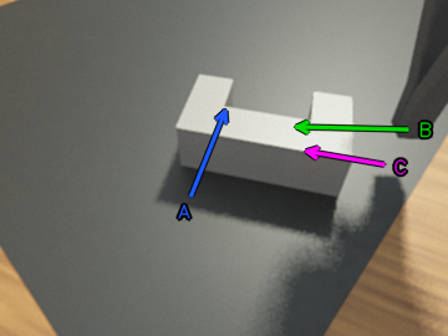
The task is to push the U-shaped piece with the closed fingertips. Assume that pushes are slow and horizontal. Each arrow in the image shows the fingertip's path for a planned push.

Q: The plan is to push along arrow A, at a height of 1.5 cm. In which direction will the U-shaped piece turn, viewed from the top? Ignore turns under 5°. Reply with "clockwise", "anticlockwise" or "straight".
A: clockwise
